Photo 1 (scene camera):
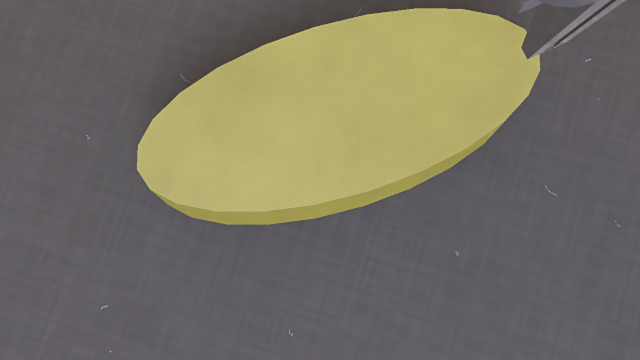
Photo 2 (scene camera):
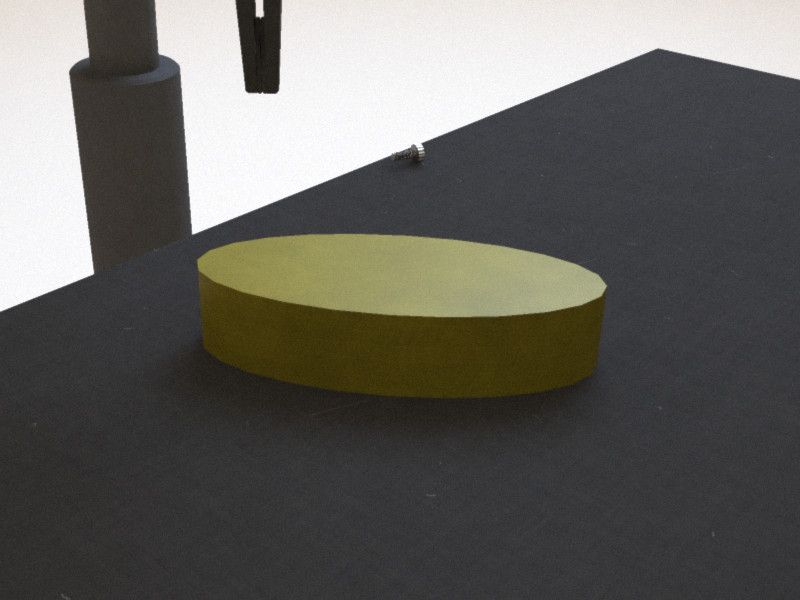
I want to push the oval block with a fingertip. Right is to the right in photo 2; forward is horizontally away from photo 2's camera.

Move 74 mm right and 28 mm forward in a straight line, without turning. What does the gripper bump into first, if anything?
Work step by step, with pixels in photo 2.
Path of the gripper's tip: [262, 92] to [417, 78]
Height above the table: 125 mm to 125 mm
Nothing is in the way.
Answer: Nothing
